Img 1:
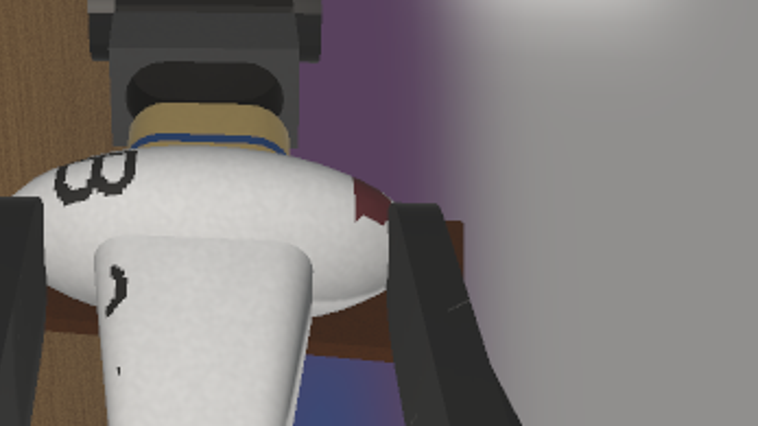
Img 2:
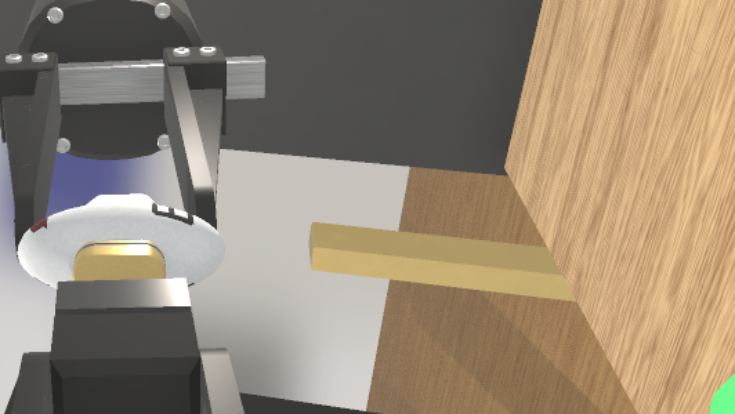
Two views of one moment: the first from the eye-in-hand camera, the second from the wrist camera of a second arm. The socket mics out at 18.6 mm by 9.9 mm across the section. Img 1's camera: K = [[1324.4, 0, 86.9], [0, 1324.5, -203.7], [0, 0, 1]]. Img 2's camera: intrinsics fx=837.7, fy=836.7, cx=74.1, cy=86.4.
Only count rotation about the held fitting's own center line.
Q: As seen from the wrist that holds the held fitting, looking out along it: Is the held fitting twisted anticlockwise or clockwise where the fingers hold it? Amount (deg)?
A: 0 deg
